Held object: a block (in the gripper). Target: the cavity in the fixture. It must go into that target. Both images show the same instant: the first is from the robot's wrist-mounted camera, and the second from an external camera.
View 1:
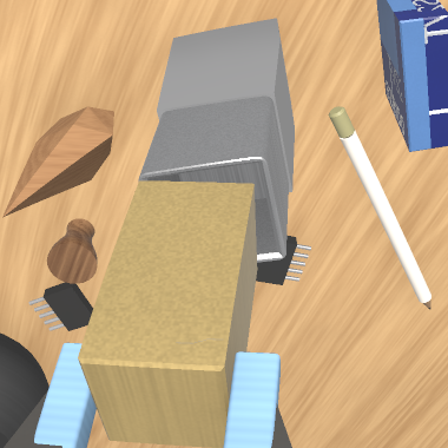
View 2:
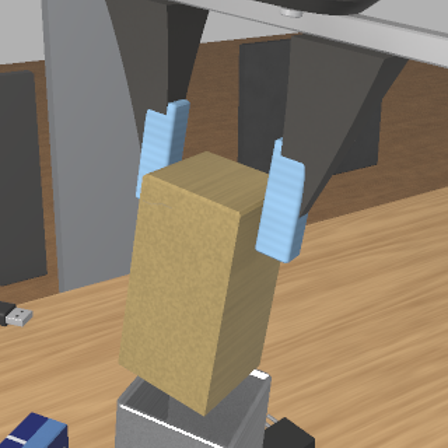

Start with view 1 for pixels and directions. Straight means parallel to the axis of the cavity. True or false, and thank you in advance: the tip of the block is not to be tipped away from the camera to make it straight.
False

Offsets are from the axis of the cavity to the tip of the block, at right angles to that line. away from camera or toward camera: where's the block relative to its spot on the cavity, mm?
toward camera, 7.4 mm

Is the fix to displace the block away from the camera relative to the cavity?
Yes

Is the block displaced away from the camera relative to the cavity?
No

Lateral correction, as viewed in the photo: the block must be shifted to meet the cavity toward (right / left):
Right

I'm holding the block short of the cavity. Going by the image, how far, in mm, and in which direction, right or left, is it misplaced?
3.3 mm, left

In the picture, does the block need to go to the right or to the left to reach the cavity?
It needs to go to the right.

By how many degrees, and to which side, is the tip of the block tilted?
2° to the right

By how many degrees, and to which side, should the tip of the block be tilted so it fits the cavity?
2° to the left

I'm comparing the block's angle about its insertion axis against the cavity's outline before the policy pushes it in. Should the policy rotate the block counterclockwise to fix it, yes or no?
Yes.

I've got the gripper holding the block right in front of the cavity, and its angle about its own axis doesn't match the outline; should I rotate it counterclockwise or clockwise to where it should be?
Rotate it 10° counterclockwise.
